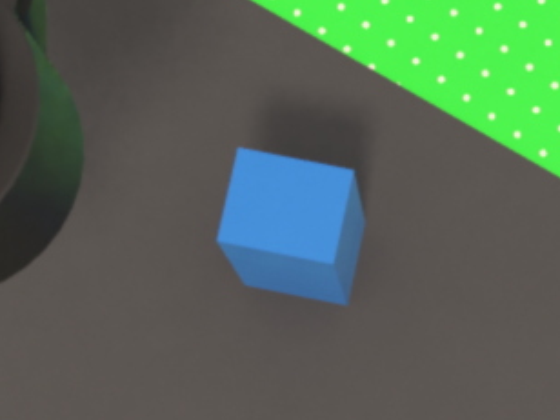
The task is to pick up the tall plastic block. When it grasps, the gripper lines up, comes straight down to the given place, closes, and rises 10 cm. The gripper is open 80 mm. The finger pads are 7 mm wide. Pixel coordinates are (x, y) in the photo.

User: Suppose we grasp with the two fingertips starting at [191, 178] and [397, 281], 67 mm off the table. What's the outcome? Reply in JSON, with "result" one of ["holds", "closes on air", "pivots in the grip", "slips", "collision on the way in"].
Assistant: {"result": "holds"}
